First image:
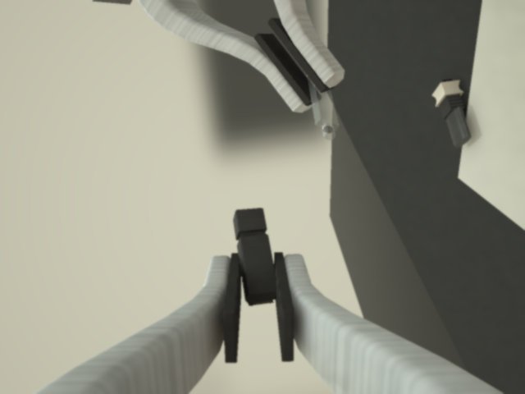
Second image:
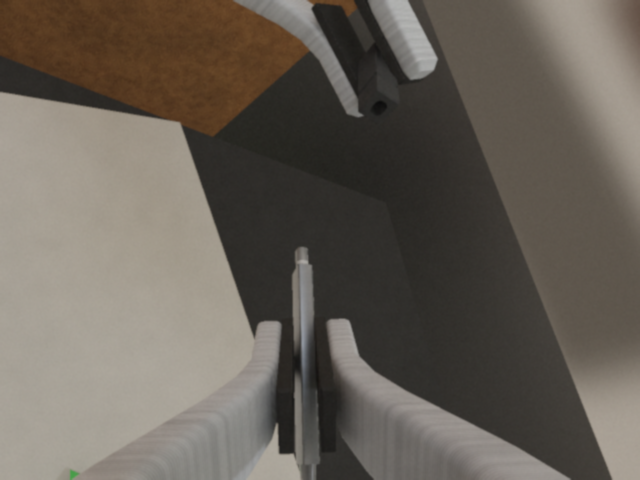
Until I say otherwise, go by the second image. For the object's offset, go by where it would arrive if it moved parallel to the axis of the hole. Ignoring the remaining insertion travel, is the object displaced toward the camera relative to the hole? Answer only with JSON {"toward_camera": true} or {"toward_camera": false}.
{"toward_camera": false}
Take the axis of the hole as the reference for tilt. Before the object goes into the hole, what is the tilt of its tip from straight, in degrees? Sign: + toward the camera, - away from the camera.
+16.1°
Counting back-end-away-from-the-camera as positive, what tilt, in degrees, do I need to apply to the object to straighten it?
-16.1 degrees
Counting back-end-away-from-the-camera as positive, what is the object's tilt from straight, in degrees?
16.1 degrees
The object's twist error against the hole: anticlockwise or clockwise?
The twist error is anticlockwise.
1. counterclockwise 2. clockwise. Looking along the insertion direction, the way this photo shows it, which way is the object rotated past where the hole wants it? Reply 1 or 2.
1
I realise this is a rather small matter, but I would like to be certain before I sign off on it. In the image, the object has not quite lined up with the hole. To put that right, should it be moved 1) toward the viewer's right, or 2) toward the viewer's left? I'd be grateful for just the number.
1
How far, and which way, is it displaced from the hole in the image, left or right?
17 mm left
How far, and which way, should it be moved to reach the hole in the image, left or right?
17 mm right
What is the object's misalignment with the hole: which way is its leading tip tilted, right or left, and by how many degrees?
Left, 5.0 degrees
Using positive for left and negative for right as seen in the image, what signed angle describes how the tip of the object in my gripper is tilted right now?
5.0°
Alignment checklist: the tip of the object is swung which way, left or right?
left
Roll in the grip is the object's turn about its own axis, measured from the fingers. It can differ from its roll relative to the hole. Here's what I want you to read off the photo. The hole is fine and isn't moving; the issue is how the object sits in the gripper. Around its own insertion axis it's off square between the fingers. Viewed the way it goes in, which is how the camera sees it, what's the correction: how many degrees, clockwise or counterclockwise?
13.0 degrees counterclockwise
